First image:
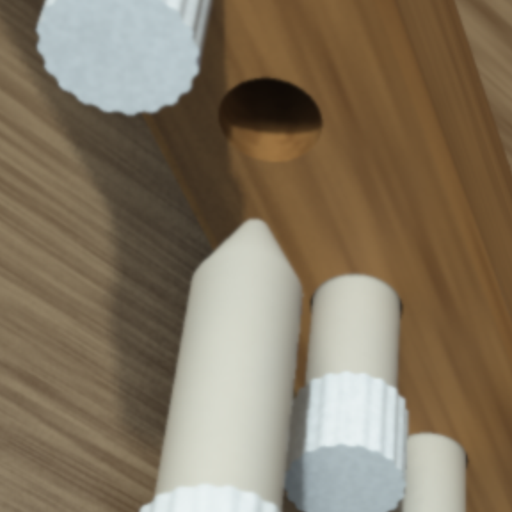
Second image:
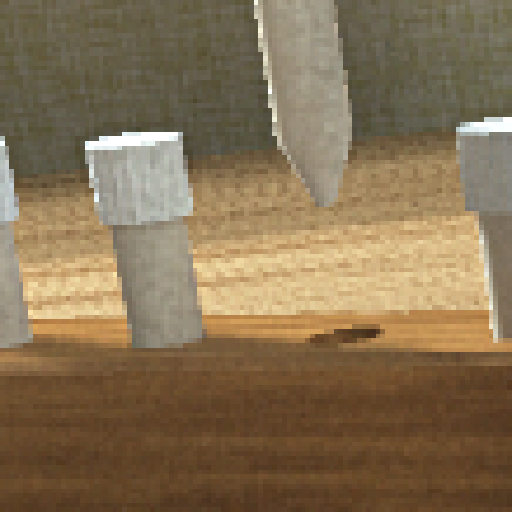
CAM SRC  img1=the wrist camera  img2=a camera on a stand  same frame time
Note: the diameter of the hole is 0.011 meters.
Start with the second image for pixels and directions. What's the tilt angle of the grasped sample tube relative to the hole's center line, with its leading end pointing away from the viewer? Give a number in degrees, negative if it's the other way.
0
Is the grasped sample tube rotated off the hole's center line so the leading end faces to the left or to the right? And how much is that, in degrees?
0 degrees
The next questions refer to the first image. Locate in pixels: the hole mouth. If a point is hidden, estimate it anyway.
(270, 120)
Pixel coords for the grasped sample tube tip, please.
(255, 229)
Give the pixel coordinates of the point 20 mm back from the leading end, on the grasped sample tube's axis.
(236, 369)
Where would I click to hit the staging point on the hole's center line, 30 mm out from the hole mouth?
(244, 307)
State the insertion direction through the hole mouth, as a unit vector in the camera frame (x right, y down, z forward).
[-0.08, -0.70, 0.71]
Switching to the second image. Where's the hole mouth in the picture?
(346, 335)
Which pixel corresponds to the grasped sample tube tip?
(325, 204)
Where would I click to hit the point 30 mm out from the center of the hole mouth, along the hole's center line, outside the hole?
(312, 119)
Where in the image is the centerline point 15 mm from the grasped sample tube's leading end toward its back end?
(308, 94)
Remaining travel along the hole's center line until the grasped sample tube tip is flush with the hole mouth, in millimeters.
18.4 mm
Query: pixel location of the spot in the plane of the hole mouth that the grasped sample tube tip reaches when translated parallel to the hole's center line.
(346, 335)
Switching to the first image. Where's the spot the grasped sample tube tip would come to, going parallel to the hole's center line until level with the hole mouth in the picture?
(270, 120)
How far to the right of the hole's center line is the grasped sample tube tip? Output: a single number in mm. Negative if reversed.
0.0
